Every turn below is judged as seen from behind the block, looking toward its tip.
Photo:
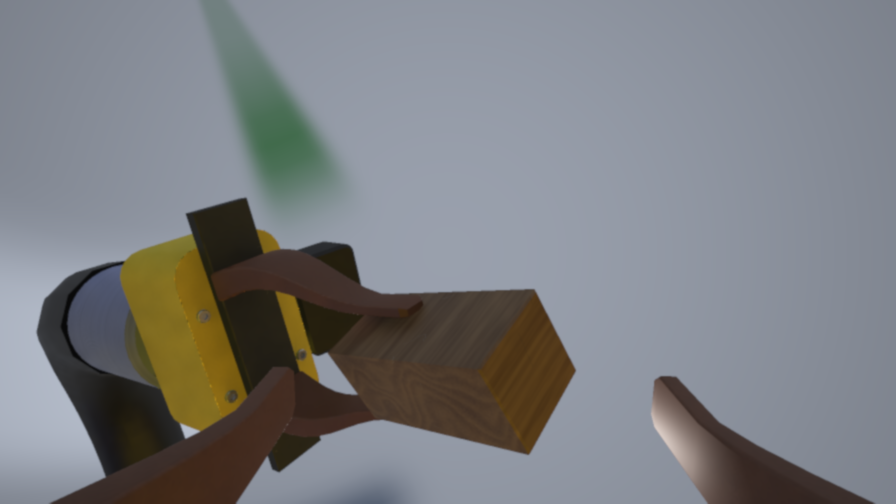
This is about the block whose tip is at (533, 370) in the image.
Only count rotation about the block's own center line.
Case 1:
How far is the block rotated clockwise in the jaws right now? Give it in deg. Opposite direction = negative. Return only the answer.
17.1
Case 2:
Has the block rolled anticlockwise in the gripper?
no
